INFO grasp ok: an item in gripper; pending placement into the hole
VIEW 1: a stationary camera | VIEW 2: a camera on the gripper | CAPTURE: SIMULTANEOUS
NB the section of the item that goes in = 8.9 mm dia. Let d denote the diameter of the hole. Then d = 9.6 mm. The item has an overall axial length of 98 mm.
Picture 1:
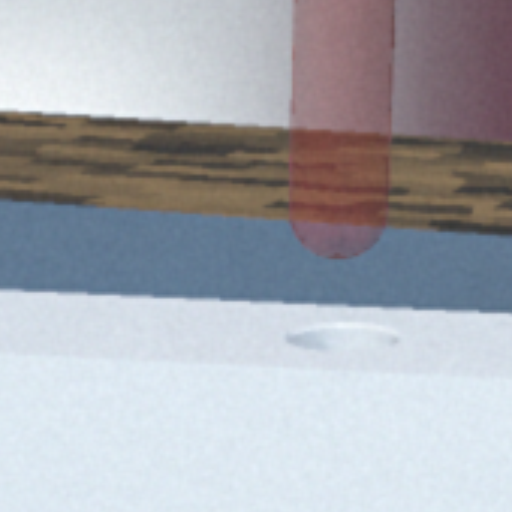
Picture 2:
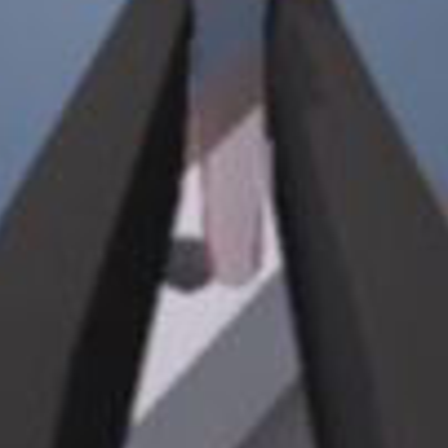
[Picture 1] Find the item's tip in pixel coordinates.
(337, 257)
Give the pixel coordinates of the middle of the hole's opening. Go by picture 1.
(343, 336)
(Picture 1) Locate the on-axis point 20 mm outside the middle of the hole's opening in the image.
(345, 109)
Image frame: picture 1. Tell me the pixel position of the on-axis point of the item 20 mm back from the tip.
(343, 35)
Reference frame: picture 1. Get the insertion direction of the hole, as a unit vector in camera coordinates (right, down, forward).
[-0.02, 0.99, 0.12]
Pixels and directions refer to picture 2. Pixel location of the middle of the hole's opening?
(188, 263)
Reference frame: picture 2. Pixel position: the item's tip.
(233, 269)
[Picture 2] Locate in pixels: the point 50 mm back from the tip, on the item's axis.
(231, 99)
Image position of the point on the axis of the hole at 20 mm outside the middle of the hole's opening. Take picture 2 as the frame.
(186, 204)
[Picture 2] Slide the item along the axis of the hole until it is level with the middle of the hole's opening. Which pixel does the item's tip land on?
(233, 283)
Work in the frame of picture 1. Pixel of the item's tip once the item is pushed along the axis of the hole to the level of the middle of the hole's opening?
(336, 315)
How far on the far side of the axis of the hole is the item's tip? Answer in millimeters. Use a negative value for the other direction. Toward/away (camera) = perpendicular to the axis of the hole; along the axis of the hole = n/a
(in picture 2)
-3
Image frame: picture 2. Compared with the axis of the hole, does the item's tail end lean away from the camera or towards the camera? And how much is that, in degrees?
towards, 1°
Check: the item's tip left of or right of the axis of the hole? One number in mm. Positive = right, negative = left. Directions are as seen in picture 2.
7
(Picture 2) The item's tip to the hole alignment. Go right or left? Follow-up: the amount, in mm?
left, 7 mm
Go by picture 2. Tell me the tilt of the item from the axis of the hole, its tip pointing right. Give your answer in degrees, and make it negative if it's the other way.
1
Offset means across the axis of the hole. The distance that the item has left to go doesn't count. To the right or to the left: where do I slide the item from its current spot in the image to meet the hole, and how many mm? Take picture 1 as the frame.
To the right, 1 mm
